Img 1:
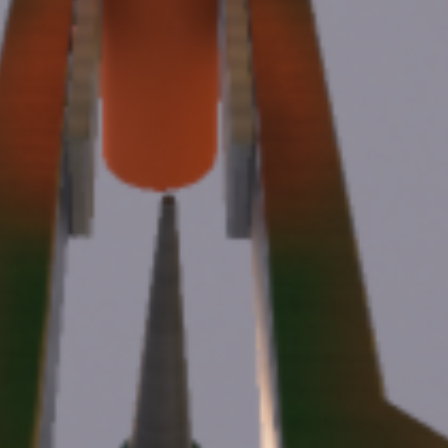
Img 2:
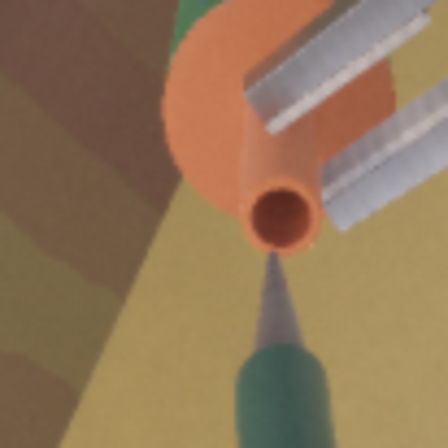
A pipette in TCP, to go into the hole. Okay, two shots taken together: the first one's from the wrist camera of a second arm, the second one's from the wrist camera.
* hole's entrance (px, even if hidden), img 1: (159, 154)
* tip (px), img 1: (168, 199)
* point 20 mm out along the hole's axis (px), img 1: (158, 290)
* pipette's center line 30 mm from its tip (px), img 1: (162, 393)
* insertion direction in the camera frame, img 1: [-0.01, -0.79, -0.61]
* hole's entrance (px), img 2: (281, 218)
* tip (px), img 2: (273, 255)
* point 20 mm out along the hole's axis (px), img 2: (282, 275)
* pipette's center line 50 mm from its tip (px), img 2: (284, 416)
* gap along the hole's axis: 8 mm
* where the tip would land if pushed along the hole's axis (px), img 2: (272, 232)
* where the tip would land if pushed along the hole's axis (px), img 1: (169, 140)
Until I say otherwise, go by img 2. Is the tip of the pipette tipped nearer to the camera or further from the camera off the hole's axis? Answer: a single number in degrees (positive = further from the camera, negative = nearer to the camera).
2
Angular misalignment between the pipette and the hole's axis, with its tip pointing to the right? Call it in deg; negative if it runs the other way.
-1
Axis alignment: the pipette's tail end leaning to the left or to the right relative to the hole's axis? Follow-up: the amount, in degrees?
right, 1°
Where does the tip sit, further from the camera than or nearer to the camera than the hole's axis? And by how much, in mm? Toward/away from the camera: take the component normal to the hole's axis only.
further, 2 mm
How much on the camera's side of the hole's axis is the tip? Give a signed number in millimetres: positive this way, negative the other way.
-2
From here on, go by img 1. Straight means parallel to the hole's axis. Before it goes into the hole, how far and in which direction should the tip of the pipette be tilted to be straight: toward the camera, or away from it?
2° toward the camera
